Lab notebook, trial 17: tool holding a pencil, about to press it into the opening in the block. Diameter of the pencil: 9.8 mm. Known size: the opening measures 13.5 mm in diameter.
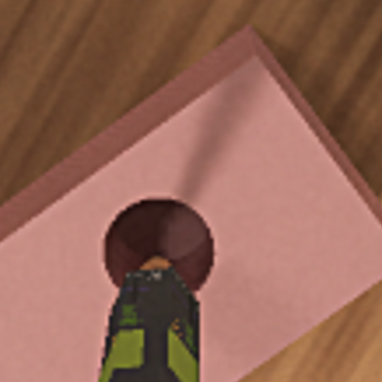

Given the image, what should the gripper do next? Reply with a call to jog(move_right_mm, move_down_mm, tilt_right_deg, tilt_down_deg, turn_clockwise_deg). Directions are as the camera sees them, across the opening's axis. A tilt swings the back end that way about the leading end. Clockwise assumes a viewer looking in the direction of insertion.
jog(0.0, -0.7, 0, 0, 0)
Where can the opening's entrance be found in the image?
(158, 252)
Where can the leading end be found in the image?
(159, 258)
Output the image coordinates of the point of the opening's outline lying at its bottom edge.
(159, 306)
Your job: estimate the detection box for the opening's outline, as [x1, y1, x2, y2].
[102, 197, 214, 306]
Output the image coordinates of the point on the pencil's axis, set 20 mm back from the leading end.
(155, 301)
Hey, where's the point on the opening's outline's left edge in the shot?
(102, 252)
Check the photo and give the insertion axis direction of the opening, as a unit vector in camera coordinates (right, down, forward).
[0.00, -0.22, 0.98]
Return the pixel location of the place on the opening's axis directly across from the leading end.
(158, 252)
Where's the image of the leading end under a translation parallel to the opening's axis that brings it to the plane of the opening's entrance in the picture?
(159, 257)
